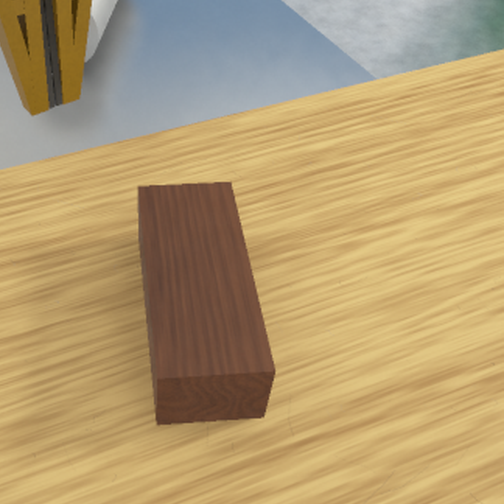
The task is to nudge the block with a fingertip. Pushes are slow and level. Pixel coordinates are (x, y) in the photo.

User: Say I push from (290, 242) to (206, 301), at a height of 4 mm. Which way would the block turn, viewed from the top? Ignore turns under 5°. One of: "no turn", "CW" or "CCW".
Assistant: CCW
